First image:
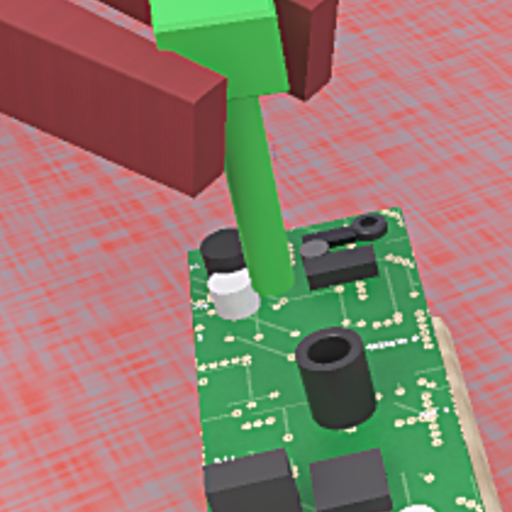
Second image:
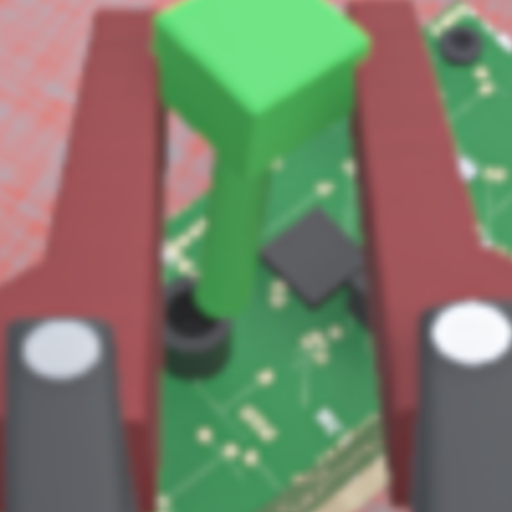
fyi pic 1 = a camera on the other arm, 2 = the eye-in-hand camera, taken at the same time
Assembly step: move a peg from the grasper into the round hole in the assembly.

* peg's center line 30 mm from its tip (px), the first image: [228, 76]
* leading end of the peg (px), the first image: [272, 281]
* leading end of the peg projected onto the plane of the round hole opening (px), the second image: [223, 339]
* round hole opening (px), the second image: [191, 312]
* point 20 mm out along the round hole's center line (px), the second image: [186, 235]
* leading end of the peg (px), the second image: [223, 294]
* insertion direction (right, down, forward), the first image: [0.10, 0.72, 0.69]
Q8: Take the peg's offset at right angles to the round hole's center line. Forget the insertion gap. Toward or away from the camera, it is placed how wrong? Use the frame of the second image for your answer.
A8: Too much toward the camera
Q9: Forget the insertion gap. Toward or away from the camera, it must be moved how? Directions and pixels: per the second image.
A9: Away from the camera
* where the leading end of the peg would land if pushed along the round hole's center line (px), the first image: [294, 359]
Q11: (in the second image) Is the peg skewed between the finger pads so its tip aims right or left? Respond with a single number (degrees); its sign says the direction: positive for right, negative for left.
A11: -7
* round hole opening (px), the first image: [328, 348]
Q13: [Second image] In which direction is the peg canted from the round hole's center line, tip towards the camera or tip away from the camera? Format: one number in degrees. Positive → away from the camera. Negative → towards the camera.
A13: -8
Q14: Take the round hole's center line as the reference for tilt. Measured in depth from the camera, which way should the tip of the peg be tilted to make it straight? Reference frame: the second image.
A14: Away from the camera
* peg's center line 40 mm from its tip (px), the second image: [262, 33]
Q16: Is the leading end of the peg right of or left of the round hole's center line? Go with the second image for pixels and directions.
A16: right
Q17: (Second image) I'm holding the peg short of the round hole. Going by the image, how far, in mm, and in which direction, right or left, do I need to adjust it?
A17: 3 mm, left
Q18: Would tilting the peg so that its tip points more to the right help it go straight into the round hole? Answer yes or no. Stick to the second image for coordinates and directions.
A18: yes
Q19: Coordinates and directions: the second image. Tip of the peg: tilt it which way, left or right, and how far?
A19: 5° to the right
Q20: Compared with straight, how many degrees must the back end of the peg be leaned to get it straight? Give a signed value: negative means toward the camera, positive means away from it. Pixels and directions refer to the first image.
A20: +9°
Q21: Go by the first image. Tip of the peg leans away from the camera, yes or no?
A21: Yes
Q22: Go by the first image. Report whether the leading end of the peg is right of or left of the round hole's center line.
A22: left
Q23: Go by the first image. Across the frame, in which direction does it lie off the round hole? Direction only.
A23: left
